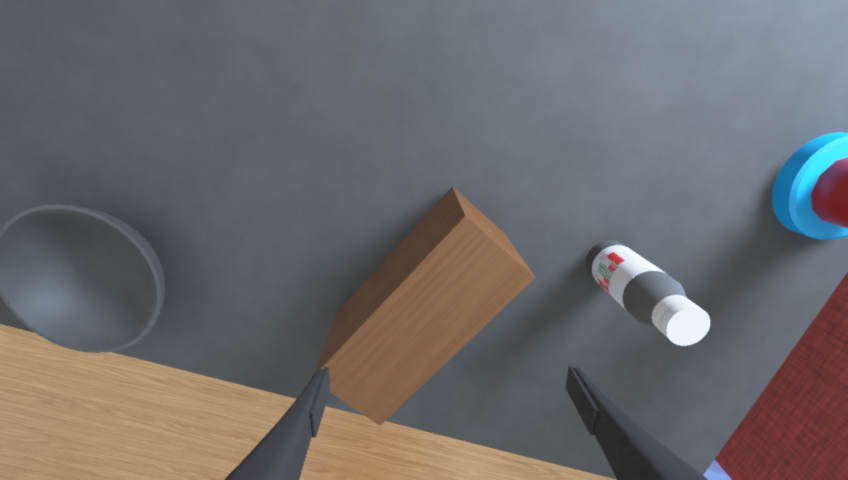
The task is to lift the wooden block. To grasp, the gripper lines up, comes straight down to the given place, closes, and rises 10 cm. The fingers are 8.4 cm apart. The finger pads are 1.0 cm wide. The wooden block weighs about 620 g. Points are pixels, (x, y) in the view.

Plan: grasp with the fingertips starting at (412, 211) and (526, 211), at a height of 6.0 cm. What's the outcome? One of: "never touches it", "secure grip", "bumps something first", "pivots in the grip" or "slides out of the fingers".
slides out of the fingers
